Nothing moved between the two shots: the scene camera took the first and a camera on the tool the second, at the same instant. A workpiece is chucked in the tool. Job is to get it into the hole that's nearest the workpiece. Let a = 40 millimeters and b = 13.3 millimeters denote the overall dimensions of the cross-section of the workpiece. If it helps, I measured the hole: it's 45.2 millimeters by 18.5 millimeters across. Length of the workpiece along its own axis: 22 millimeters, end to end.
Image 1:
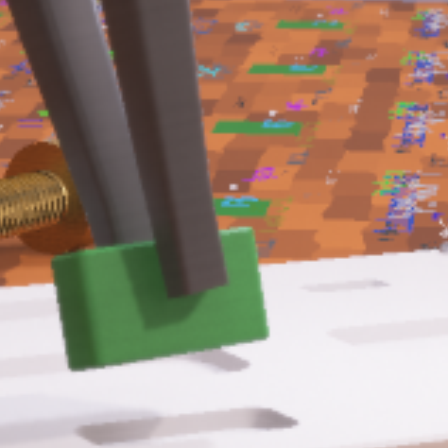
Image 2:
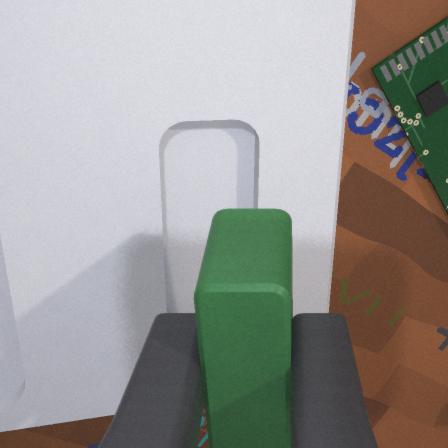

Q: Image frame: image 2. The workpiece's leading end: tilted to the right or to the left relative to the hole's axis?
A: right

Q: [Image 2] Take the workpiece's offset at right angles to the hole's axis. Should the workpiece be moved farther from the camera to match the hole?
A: No

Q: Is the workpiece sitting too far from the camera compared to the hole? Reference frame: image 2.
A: Yes

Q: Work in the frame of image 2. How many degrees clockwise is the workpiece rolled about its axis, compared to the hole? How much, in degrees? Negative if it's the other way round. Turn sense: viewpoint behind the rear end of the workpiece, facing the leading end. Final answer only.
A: -3

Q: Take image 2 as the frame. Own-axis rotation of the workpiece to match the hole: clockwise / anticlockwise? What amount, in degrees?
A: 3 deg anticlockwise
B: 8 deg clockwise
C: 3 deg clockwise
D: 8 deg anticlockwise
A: C
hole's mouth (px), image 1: [186, 426]
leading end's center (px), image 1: [170, 356]
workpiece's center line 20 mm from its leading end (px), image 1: [153, 252]
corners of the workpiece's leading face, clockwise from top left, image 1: [69, 372], [239, 343], [269, 339], [98, 369]
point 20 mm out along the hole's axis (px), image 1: [188, 327]
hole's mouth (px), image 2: [211, 231]
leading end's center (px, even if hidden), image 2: [256, 302]
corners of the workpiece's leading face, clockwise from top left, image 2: [217, 210], [287, 210], [289, 381], [229, 381]
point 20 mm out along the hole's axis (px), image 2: [228, 286]
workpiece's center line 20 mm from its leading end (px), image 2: [247, 384]
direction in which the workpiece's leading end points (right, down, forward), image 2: [0.00, -0.48, 0.88]
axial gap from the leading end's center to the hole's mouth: 16.1 mm
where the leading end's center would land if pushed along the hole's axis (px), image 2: [239, 258]
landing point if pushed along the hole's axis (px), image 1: [169, 437]
